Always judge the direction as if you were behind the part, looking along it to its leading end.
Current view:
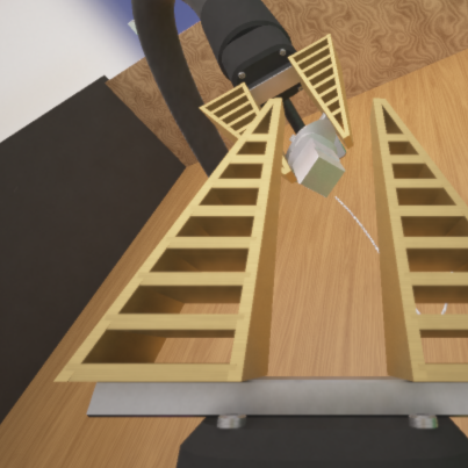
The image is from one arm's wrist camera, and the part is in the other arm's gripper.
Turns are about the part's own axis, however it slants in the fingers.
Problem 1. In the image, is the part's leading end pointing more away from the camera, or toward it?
toward
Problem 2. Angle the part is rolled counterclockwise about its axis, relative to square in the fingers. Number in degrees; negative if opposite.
-27
